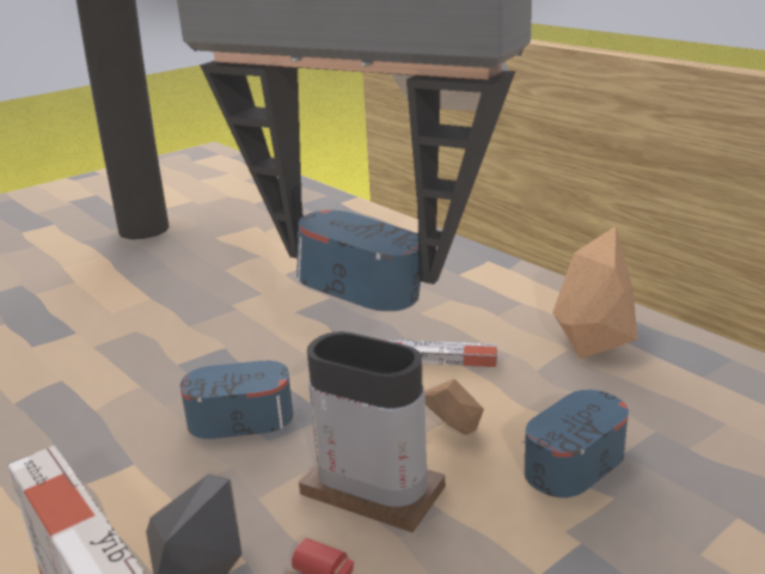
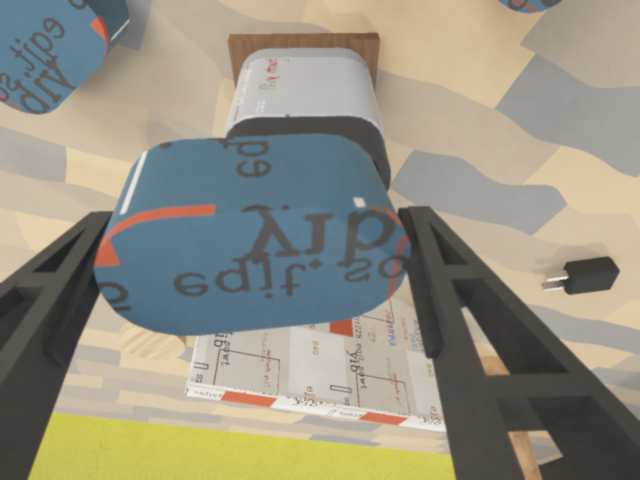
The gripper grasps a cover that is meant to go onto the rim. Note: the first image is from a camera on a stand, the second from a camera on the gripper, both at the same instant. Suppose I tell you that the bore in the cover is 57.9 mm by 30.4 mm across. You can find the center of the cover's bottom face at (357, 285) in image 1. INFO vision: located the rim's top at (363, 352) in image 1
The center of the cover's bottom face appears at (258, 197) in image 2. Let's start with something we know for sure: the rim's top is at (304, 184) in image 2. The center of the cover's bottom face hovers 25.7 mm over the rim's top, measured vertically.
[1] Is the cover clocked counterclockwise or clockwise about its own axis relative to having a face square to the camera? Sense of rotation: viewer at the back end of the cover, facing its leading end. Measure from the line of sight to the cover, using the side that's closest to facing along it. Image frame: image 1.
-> Clockwise
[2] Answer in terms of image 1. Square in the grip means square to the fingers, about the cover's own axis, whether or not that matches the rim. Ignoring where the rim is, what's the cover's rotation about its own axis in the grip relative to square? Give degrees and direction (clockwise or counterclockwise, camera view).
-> 2° clockwise
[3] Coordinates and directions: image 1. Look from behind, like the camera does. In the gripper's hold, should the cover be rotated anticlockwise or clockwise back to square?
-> It should be rotated anticlockwise by 2 degrees.
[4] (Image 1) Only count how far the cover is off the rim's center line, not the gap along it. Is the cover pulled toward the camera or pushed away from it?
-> pushed
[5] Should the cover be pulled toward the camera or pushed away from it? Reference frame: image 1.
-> pulled
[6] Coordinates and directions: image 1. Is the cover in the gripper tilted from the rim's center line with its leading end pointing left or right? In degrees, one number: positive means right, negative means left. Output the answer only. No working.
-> -8
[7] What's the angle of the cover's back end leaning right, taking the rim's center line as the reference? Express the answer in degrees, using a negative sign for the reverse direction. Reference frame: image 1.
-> 8
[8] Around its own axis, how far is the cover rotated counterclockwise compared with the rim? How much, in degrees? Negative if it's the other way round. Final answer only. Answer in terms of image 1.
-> -2
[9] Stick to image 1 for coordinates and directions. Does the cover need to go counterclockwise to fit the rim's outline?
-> Yes
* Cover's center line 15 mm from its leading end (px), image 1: (359, 257)
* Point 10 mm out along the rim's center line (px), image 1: (362, 334)
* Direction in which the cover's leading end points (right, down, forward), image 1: [-0.09, 0.90, 0.43]
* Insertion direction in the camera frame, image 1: [0.05, 0.90, 0.44]
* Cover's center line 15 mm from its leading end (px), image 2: (260, 236)
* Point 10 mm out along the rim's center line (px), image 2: (304, 204)
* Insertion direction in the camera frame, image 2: [-0.02, -0.72, 0.69]
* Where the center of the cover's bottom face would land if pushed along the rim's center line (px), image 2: (265, 142)
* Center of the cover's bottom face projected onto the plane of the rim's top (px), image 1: (360, 332)
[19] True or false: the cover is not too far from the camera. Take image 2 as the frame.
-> True
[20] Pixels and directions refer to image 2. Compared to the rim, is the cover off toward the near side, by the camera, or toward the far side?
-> Toward the near side, 15 mm.
